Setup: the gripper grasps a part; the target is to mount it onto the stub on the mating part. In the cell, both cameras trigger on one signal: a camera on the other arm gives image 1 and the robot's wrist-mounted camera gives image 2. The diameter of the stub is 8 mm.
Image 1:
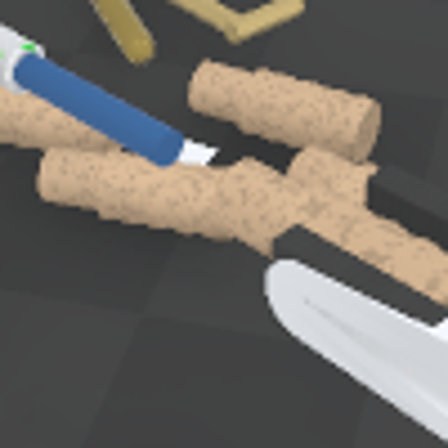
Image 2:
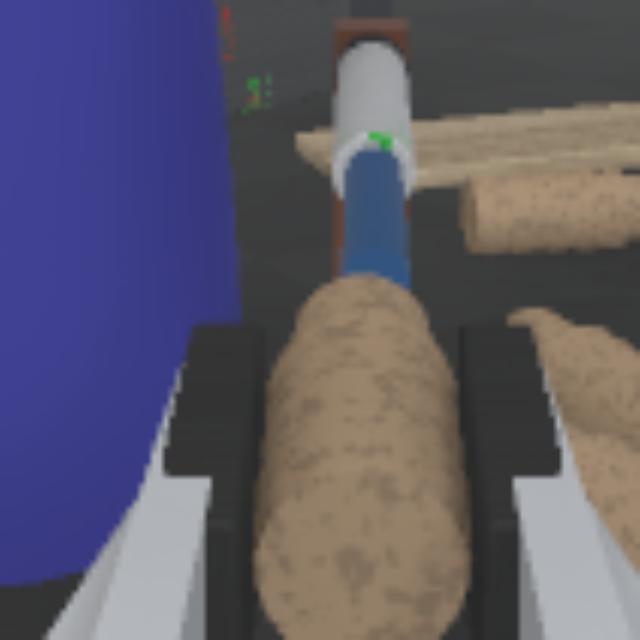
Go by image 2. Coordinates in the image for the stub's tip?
(376, 279)
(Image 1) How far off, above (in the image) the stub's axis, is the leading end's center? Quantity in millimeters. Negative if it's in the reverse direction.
-1.0
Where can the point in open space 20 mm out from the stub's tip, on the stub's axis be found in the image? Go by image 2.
(377, 340)
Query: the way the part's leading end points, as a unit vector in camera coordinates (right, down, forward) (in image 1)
[-0.66, -0.48, 0.58]
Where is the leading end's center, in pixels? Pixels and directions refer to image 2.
(362, 338)
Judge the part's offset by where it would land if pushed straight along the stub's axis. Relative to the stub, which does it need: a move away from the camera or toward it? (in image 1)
away
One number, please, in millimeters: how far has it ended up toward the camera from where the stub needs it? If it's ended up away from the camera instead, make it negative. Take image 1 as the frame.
+1.3 mm
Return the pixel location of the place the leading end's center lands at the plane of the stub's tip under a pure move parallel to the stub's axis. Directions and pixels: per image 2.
(362, 277)
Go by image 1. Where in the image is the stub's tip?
(169, 149)
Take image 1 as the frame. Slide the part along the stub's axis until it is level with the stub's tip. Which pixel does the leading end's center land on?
(163, 152)
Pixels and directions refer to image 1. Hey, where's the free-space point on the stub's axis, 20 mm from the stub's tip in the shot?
(242, 190)
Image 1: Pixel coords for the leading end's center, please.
(236, 193)
